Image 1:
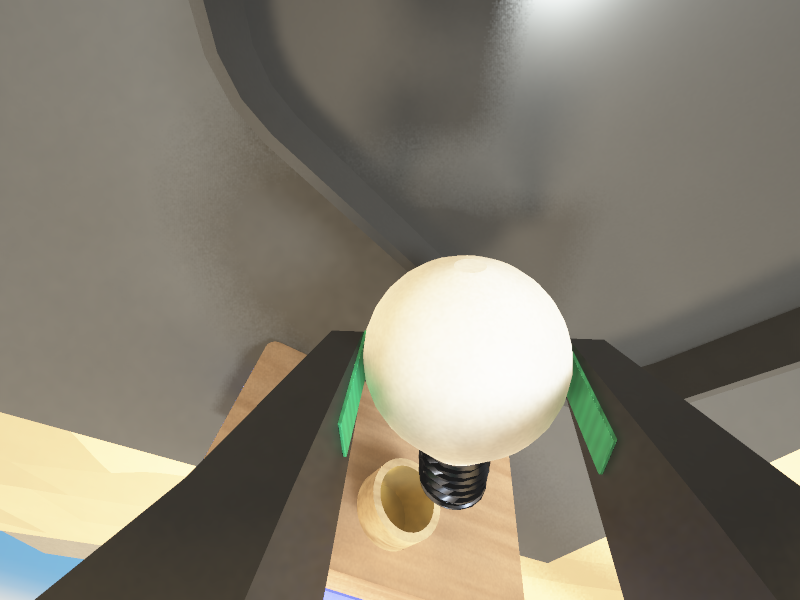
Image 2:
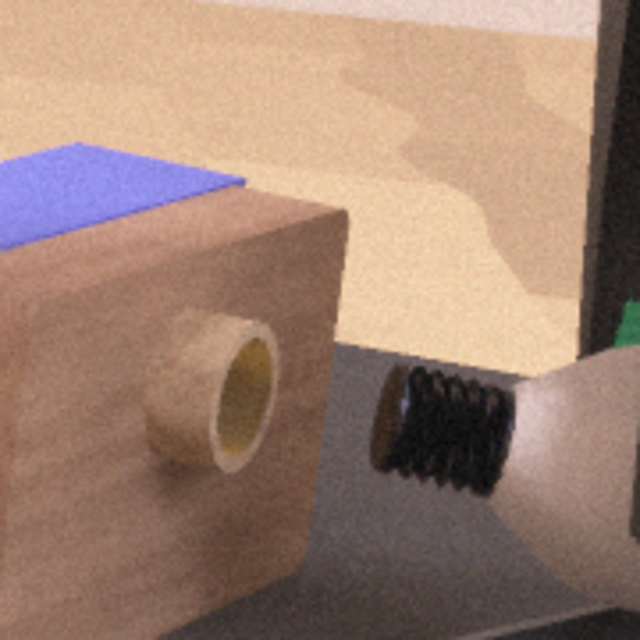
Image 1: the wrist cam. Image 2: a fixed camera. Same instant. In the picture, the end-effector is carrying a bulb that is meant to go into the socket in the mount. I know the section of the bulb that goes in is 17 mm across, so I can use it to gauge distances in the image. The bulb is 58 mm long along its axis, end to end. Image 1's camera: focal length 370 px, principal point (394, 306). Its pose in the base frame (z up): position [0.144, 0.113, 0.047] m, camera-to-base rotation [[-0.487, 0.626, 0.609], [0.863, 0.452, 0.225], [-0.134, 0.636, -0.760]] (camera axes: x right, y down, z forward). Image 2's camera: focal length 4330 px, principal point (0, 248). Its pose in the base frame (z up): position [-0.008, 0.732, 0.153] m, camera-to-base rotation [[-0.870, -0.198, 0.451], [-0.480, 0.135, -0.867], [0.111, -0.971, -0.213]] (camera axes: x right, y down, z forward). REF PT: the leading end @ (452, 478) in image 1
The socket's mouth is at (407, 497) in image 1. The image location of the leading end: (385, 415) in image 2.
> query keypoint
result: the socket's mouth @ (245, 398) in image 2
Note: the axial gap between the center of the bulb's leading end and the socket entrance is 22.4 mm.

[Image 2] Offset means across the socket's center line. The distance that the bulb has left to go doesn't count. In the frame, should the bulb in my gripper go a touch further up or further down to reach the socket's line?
down

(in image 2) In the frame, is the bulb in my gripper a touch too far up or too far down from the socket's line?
up

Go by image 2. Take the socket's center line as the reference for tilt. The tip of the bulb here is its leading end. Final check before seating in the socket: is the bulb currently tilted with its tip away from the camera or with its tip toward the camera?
It is tilted with its tip 33° toward the camera.

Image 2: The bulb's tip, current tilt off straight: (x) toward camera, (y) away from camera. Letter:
x

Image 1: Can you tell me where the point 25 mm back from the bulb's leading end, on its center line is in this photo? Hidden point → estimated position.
(458, 407)

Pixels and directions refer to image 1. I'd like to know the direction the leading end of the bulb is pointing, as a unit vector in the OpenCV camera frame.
[0.03, 0.85, 0.52]

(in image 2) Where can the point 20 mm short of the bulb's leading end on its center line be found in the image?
(517, 447)

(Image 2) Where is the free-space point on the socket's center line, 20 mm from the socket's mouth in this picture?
(368, 427)

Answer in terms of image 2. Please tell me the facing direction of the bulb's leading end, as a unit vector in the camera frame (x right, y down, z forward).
[-0.97, -0.23, -0.11]

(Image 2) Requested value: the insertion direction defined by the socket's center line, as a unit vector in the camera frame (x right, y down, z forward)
[-0.87, -0.20, 0.45]

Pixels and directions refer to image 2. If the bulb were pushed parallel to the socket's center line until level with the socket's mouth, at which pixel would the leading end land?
(247, 383)

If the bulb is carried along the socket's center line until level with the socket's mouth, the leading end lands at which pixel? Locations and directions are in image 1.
(406, 505)

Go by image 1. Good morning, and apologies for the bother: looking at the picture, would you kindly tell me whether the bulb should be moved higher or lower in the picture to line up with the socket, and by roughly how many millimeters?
Higher, by 1.7 mm

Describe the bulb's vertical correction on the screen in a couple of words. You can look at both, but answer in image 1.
Move it up
